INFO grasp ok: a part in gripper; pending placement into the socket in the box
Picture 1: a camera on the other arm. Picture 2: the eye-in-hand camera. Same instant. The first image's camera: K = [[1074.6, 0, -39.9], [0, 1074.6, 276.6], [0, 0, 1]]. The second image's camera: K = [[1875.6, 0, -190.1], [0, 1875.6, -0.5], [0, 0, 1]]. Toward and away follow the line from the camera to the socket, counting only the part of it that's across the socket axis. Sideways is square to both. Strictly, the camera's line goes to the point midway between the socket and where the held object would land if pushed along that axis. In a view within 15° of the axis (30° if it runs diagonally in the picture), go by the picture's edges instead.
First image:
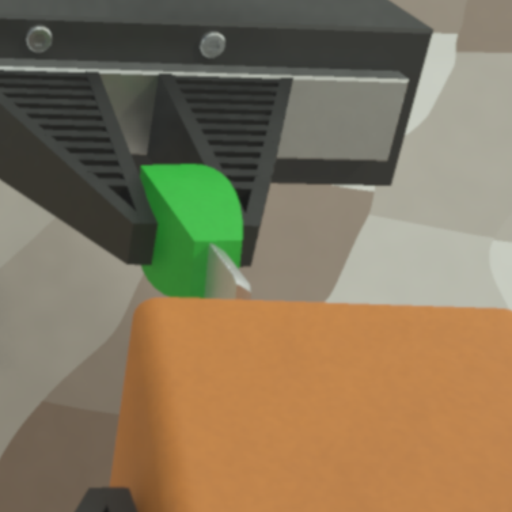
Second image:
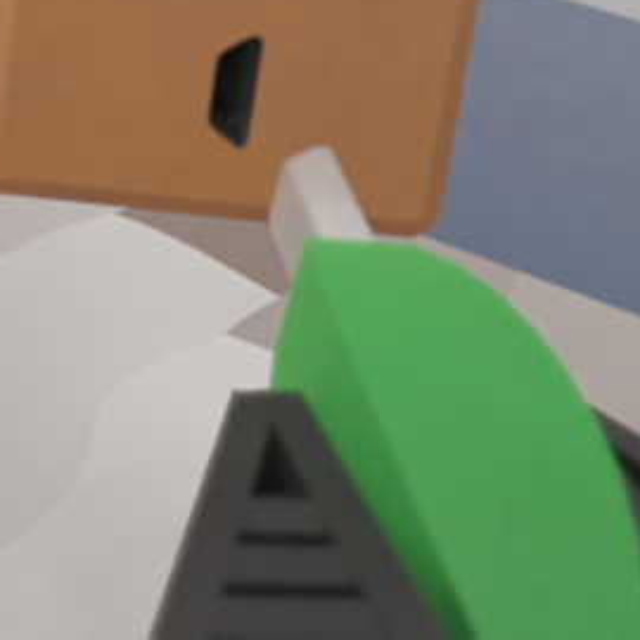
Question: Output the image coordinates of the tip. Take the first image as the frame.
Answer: (242, 307)

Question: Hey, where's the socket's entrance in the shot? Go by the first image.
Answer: (278, 438)

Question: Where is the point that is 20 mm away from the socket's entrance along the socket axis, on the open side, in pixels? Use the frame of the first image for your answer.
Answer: (246, 325)

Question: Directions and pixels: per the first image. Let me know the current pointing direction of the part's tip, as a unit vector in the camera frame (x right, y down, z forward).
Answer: [0.06, 0.39, -0.92]

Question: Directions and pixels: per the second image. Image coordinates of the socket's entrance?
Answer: (233, 91)

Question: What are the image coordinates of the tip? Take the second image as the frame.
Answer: (292, 189)

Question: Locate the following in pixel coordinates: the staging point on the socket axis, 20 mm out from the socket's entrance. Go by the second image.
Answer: (281, 172)

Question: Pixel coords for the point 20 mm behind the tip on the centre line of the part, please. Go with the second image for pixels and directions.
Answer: (377, 382)

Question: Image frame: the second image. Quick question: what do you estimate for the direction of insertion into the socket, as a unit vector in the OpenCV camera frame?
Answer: [0.06, -0.23, 0.97]

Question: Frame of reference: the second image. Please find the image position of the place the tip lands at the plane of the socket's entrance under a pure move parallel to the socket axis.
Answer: (234, 90)

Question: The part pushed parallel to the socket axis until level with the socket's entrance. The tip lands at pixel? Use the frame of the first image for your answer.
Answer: (278, 438)

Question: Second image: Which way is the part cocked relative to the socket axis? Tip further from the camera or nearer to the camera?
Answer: nearer

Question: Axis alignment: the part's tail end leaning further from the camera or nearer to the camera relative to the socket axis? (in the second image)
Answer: further

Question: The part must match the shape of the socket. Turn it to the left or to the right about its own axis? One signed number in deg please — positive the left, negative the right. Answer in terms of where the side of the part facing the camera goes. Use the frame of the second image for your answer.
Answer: 1
